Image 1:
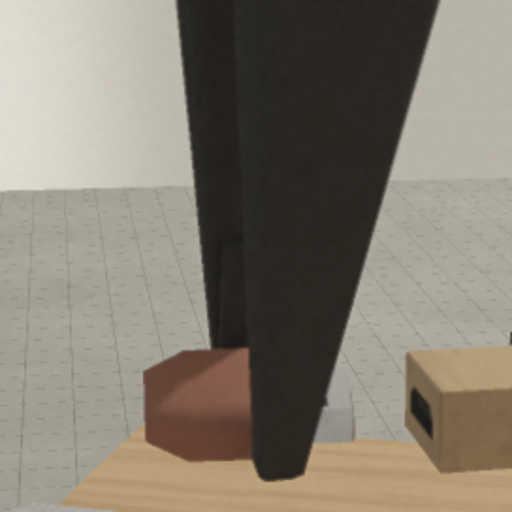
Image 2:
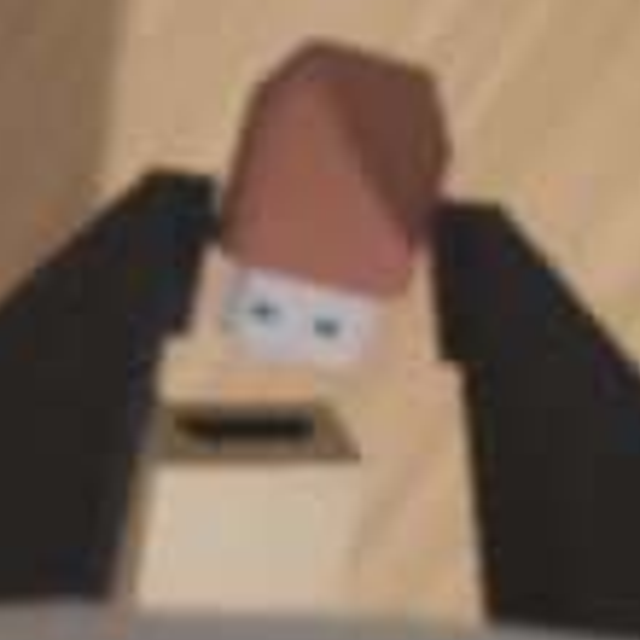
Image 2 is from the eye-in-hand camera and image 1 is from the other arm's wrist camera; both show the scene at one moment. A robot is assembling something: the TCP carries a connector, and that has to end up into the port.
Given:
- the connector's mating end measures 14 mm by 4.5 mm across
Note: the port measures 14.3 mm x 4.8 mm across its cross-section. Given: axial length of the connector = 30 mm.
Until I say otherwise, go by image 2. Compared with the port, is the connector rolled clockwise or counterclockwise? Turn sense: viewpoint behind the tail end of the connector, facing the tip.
Clockwise
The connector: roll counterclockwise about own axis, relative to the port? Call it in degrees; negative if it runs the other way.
-20
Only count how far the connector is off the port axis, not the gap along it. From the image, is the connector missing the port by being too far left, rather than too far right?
No
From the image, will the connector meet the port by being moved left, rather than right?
Yes
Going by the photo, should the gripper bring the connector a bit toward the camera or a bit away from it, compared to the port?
A bit away from the camera, 1 mm.
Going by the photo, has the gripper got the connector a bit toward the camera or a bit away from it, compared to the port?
A bit toward the camera, 1 mm.
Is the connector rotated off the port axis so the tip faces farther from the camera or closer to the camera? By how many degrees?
Closer, 2°
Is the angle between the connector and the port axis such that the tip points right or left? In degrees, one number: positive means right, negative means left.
-5
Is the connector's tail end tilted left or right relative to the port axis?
Right
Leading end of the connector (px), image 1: (350, 400)
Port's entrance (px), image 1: (421, 410)
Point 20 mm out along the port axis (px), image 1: (287, 419)
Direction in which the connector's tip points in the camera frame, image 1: [0.99, -0.04, 0.14]
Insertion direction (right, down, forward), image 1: [0.97, -0.08, 0.22]
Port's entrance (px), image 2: (248, 430)
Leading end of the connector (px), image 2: (284, 348)
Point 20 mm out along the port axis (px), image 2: (283, 250)
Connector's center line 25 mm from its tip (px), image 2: (356, 108)
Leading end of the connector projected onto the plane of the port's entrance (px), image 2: (266, 439)
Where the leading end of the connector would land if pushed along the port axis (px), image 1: (419, 396)
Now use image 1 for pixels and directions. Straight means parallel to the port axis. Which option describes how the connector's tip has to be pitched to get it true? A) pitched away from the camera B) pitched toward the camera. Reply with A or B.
A
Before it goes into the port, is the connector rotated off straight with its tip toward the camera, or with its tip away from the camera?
It's rotated with its tip toward the camera.
